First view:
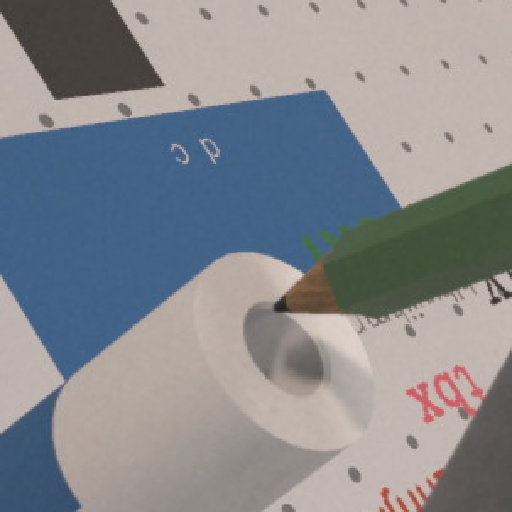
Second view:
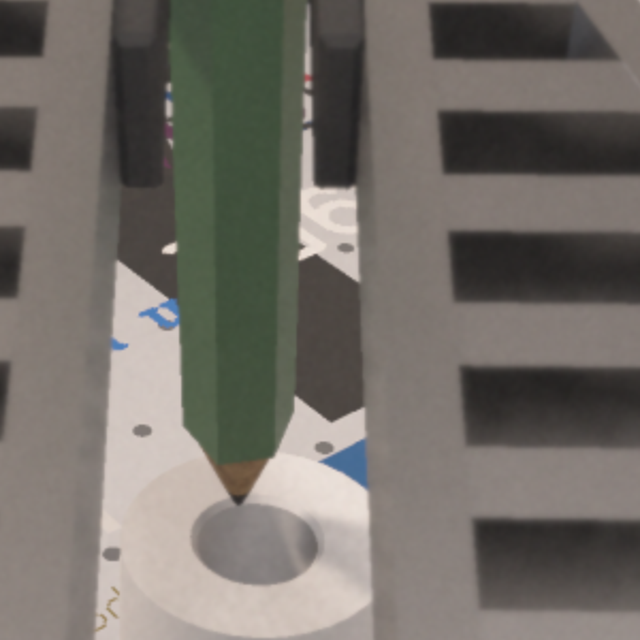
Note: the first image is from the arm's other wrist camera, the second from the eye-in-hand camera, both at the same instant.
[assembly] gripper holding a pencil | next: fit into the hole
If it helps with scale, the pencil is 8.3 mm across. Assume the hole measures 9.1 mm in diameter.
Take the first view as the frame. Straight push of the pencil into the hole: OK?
No. Tilt the pencil's rear end 12.1 degrees toward the top of the picture and 17.0 degrees further from the camera, pivoting on its leading end. Move the pencil 4 mm toward the bottom of the picture and 2 mm nearer to the camera. Then slide it straight in.
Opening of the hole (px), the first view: (288, 349)
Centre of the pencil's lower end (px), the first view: (276, 307)
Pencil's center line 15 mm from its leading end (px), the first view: (387, 264)
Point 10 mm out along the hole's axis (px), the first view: (367, 287)
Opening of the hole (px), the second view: (257, 538)
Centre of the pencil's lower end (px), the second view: (238, 500)
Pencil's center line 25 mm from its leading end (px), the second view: (238, 309)
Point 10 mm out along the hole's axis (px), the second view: (261, 428)
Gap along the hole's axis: 0 mm
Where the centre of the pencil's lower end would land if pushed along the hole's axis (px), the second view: (238, 503)
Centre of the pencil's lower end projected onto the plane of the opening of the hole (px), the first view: (274, 309)
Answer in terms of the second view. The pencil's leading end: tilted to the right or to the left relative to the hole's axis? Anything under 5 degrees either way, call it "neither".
neither
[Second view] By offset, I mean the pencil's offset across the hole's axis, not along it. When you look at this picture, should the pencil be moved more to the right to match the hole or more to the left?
right
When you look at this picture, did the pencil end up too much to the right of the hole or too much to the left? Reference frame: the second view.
left
